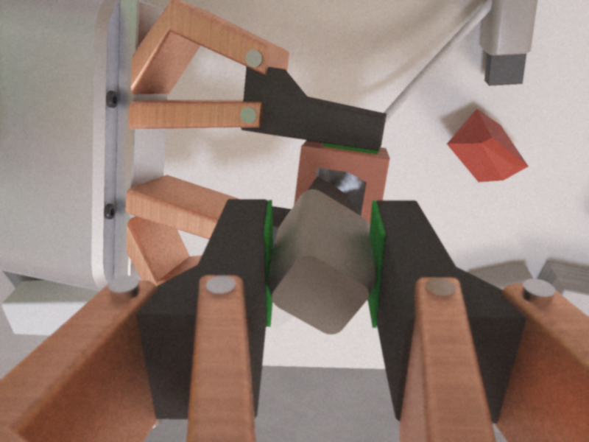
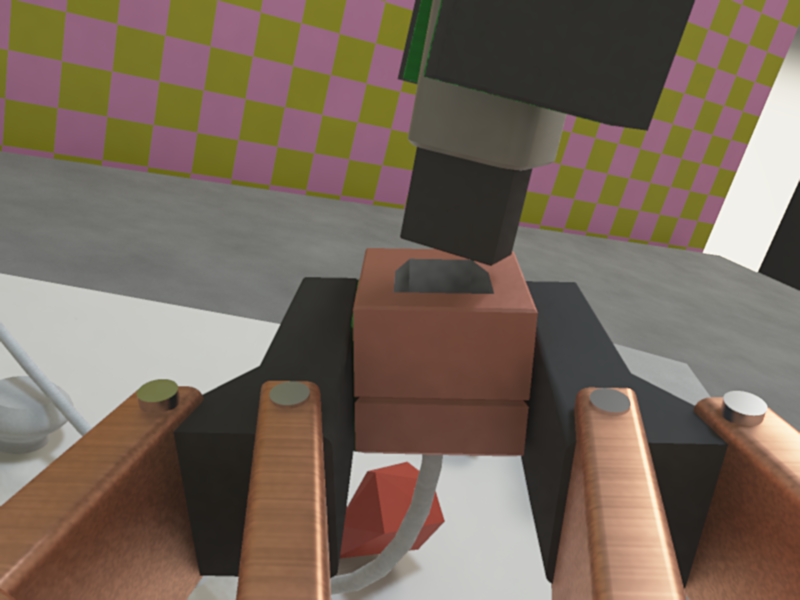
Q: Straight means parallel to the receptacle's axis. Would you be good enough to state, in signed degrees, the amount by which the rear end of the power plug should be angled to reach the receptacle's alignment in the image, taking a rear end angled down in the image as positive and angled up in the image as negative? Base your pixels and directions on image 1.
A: -10°

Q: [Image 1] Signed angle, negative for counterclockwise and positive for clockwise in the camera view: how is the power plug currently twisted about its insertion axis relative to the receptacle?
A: 26°

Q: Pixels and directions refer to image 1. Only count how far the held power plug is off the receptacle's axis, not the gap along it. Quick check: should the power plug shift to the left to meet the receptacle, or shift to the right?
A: It should shift to the right.

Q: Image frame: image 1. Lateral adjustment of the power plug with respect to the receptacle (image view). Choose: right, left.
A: Right

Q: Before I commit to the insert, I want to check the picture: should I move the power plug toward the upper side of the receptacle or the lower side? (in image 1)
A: Move it toward the upper side in the picture.

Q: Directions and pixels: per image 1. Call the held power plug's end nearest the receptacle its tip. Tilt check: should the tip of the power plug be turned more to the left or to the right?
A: right
